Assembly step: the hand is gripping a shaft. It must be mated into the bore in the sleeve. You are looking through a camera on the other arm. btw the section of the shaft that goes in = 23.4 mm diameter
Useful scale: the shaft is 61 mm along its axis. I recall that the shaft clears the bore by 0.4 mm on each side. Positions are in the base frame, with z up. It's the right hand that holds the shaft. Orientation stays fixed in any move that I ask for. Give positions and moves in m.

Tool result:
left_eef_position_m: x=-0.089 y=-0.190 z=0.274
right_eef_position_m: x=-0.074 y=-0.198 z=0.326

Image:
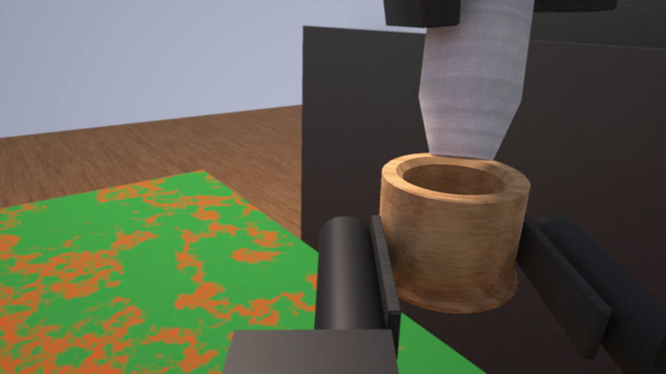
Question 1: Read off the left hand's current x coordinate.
-0.089 m
